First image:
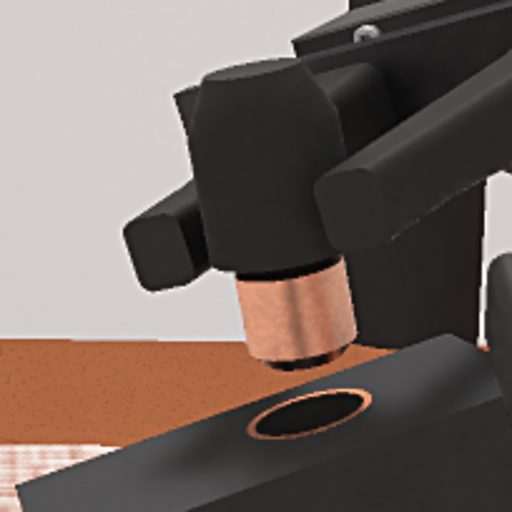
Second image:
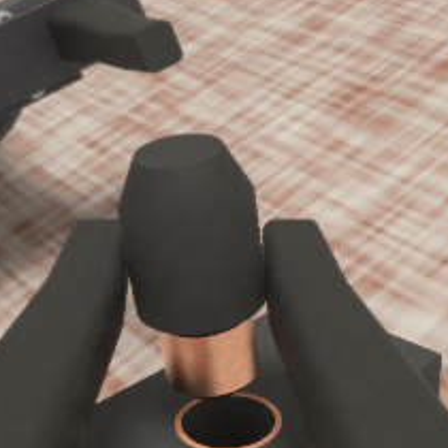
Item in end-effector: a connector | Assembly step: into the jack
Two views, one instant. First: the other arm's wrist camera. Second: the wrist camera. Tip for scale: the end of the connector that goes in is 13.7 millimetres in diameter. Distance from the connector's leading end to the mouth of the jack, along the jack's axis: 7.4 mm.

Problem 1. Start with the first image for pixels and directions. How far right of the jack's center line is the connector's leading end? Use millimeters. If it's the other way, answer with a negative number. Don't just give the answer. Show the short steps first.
Leading end at [305, 357], jack at [309, 413]
Gap along the axis ≈ 7.4 mm
Pushed straight in, it lands at [321, 413]
Its miss has a component of 11.8 px right
Scale that way ≈ 7.98 px/mm
Offset = 11.8 / 7.98 = 1.5 mm
Final answer: 1.5

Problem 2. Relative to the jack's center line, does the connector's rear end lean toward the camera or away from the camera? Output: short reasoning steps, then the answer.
If it were straight, the connector would be seen about 75° from end-on
It's seen about 73° from end-on
Its rear end leans 75 - 73 = 2° toward the camera, so its leading end points away from the camera
Final answer: toward

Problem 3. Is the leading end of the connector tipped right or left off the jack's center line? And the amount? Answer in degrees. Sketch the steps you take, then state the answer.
Leading end at [305, 357]
30 mm back along its center line: [262, 124]
If it were straight, that would be at [241, 127]
The difference has a component of 20.5 px right
At about 8.17 px/mm, that's 20.5 / 8.17 = 2.5 mm
Its rear end leans asin(2.5 / 30) = 5° that way, so its leading end points left
Final answer: left, 5°

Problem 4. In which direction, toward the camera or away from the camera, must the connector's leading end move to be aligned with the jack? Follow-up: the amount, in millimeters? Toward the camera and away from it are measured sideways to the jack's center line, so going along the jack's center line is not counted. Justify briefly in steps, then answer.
The first image: leading end at [305, 357], jack at [309, 413]
The second image: leading end at [214, 381], jack at [228, 421]
Let g be the gap along the axis, d the offset away from the first image's camera, and s the offset to the right in the first image
s ≈ 1.5 mm
In the first image it looks 6.8 mm out along the axis: 0.96 g + 0.29 d = 6.8
In the second image it looks 6.1 mm out along the axis: 0.82 g - 0.5 d - 0.29 s = 6.1
Solving: g = 7.4 mm, d = -1.0 mm
Final answer: away, 1.0 mm
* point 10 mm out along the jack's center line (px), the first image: [288, 338]
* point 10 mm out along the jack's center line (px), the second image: [225, 366]
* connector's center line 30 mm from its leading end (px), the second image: [185, 197]
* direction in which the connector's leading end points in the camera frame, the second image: [0.14, 0.93, 0.34]
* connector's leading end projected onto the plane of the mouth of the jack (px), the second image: [216, 421]

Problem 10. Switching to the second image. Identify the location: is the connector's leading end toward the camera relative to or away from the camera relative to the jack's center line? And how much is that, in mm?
away, 0.1 mm
